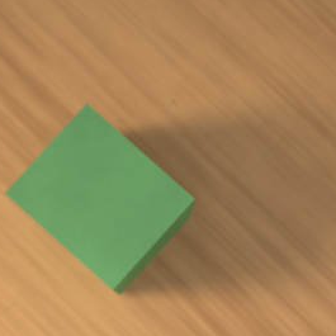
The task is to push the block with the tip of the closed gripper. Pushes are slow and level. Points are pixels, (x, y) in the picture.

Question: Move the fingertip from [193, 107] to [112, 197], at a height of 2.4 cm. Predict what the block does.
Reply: It slides along with almost no turn.
